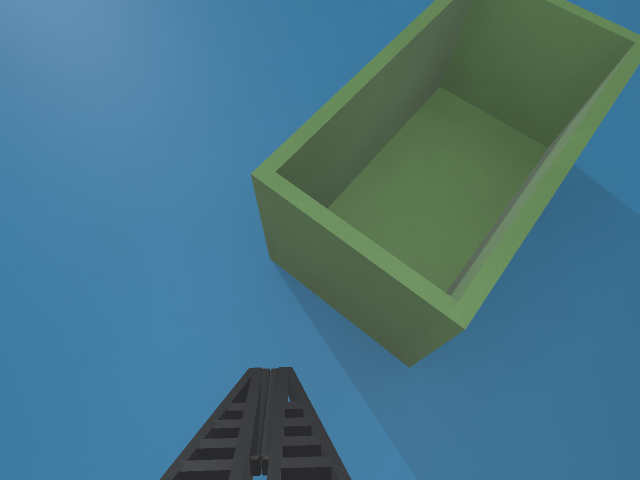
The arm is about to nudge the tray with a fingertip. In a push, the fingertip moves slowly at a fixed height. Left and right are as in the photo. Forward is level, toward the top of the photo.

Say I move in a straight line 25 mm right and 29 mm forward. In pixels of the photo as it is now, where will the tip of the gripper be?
(360, 275)

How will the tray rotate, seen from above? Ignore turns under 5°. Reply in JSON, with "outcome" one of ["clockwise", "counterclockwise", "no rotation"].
{"outcome": "no rotation"}
